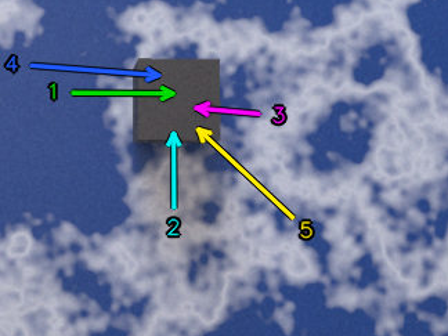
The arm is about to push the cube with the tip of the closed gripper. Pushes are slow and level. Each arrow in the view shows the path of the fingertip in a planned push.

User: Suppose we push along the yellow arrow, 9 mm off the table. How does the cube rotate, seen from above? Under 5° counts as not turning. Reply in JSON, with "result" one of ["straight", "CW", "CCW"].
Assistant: {"result": "straight"}
